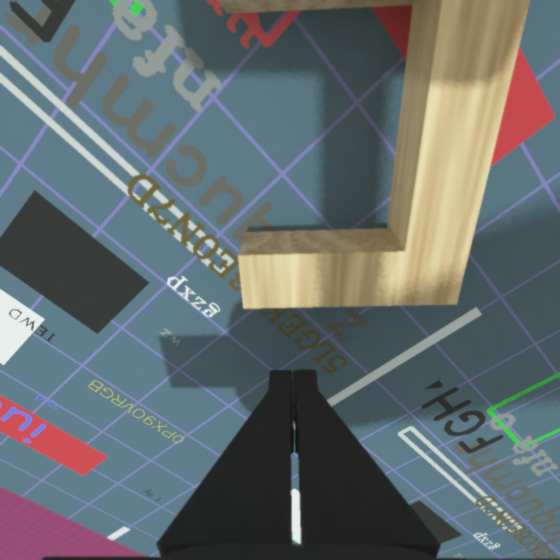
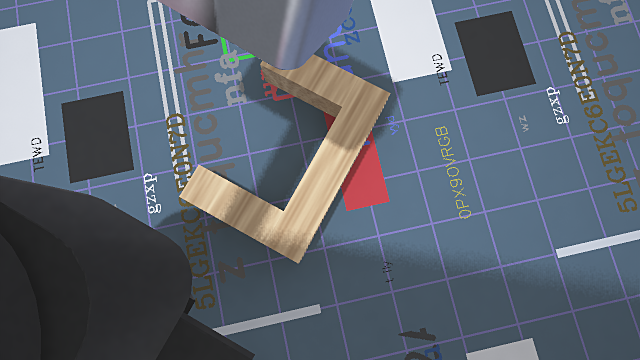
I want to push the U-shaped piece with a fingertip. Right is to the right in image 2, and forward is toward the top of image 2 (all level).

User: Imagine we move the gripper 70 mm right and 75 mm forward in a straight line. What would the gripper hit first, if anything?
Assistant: The U-shaped piece
